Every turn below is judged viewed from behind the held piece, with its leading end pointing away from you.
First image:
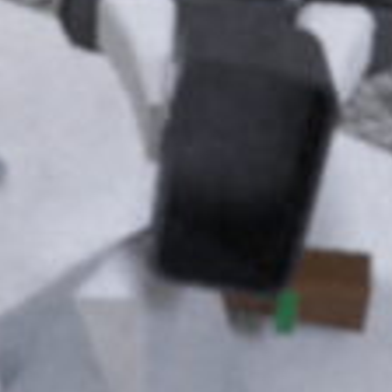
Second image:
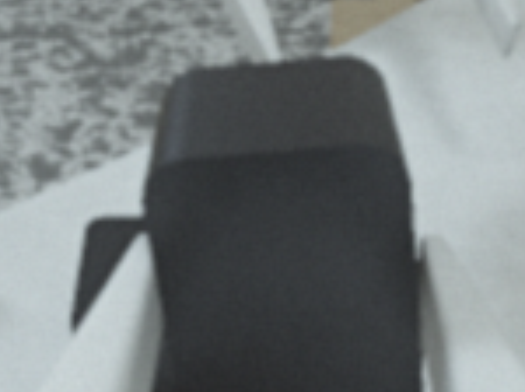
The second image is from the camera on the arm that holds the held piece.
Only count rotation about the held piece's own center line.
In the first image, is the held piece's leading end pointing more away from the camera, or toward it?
toward

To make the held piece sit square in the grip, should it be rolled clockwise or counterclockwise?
clockwise

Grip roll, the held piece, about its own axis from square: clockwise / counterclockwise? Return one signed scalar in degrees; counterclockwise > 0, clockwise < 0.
5
